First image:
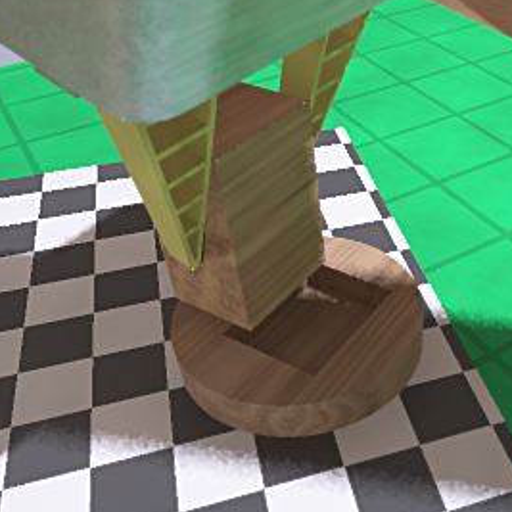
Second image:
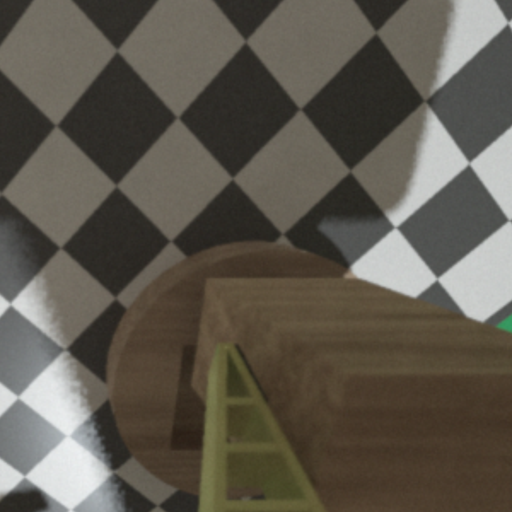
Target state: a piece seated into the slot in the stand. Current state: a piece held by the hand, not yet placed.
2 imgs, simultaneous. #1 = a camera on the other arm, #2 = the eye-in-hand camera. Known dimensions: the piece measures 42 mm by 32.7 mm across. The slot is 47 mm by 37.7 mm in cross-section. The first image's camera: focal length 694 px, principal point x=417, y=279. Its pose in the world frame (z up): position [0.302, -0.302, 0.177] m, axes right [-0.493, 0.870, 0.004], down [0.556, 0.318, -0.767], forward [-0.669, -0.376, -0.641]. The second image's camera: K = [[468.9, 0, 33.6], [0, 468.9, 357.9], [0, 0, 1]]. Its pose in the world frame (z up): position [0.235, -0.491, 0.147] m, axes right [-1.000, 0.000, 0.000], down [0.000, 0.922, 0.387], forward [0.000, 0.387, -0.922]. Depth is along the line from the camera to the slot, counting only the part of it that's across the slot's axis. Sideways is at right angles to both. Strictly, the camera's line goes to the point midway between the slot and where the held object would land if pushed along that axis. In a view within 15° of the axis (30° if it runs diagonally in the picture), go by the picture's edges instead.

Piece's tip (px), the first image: x=253, y=279
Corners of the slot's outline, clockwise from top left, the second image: x=183, y=344, x=339, y=344, x=310, y=450, x=169, y=450
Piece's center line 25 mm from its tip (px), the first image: x=242, y=221
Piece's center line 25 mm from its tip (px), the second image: x=320, y=368
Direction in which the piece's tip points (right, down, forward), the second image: [0.00, -0.39, 0.92]
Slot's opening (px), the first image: x=310, y=312
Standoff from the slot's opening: 4.8 mm
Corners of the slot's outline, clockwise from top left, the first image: x=222, y=334, x=307, y=258, x=392, y=291, x=314, y=376
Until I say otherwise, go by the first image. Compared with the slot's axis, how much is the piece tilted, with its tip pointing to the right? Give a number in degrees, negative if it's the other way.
0
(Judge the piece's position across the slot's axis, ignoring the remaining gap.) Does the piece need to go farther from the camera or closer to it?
Closer to the camera, by 16.6 mm.
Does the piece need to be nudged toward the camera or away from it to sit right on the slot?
Toward it
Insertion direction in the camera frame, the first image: [0.00, 0.77, 0.64]
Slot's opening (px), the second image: x=250, y=400
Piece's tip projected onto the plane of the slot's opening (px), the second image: x=263, y=328
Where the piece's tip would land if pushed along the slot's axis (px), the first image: x=255, y=289
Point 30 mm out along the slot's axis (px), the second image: x=299, y=454
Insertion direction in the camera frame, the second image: [0.00, -0.39, 0.92]
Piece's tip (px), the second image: x=271, y=333
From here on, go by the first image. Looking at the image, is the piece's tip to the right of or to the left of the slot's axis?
Left
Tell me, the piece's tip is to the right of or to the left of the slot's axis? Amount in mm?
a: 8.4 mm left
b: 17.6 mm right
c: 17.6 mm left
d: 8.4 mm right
c
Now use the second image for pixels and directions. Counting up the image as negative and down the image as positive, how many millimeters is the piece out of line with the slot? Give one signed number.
-18.3 mm
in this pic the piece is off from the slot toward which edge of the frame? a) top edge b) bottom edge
a
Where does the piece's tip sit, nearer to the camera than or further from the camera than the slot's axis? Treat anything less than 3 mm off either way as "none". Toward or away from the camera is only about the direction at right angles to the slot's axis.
Nearer
